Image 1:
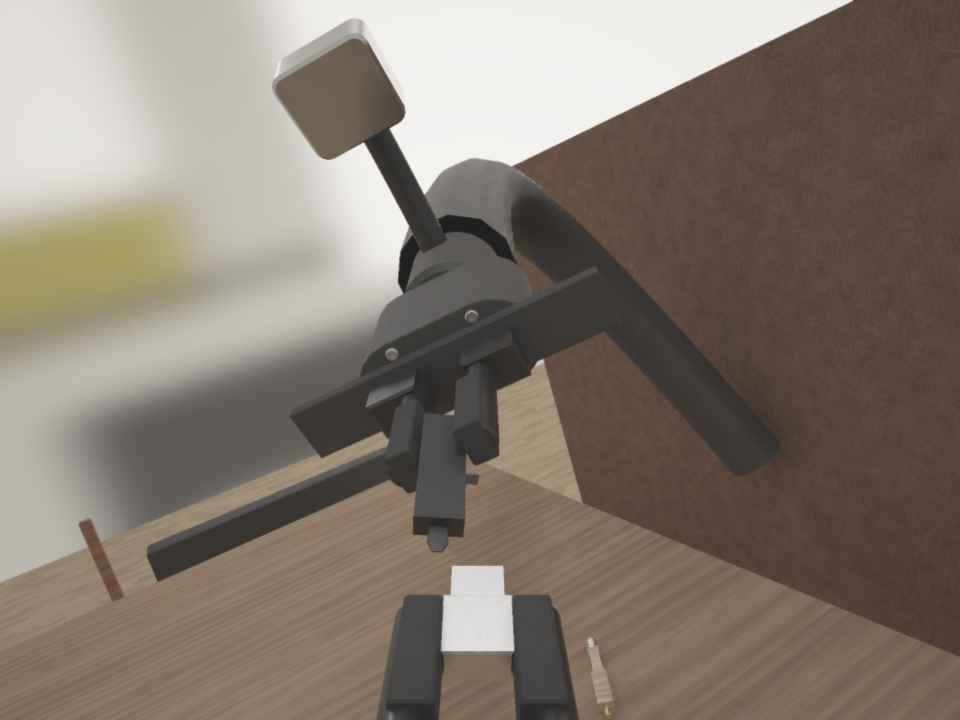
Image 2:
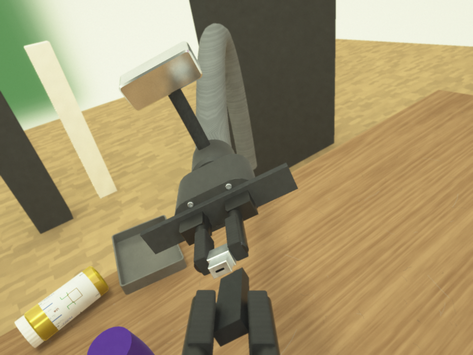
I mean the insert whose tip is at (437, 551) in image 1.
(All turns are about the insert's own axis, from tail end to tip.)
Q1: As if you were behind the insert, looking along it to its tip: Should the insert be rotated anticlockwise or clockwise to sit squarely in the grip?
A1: clockwise

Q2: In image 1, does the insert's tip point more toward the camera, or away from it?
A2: toward

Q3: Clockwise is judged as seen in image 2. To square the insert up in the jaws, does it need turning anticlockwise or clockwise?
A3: clockwise
